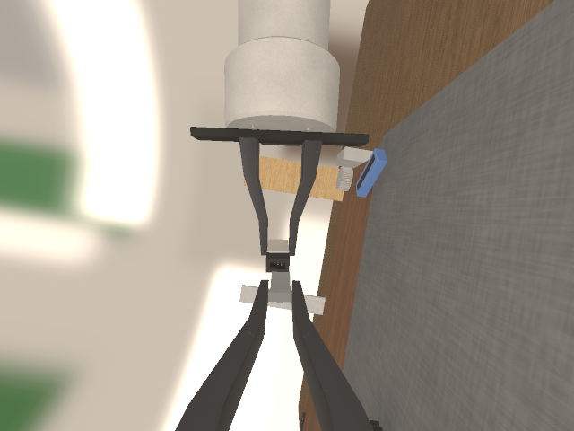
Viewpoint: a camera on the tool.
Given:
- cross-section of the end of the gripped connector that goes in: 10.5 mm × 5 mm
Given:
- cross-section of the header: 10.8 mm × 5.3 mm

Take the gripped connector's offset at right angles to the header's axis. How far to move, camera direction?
5.4 mm away from the camera.
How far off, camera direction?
5.4 mm too close to the camera.
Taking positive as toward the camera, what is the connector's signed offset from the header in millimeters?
+5.4 mm
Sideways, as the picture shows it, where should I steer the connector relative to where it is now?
Further left
